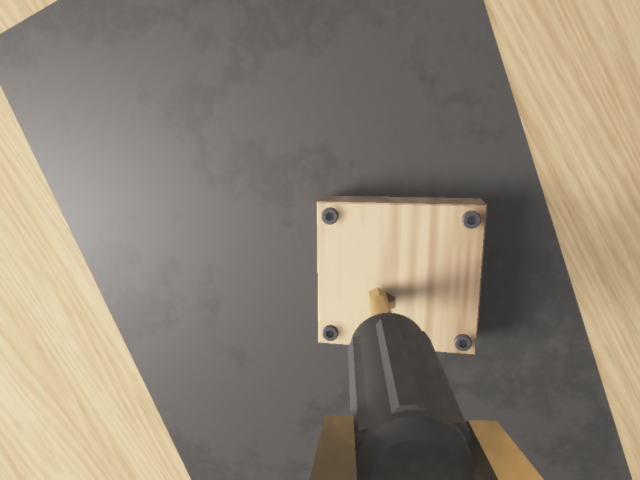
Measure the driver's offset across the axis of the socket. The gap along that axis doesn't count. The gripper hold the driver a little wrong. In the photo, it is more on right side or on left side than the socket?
Left side
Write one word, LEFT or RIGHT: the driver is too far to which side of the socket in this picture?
LEFT
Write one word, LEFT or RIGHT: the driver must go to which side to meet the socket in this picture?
RIGHT
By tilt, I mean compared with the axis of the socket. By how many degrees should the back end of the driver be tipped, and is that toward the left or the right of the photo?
8.2°, toward the left.
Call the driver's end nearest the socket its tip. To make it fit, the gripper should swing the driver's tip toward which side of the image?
Right
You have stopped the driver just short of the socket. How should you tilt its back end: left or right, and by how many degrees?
Left, 8.2°
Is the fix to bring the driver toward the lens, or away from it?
Away from the lens, 2.2 mm.
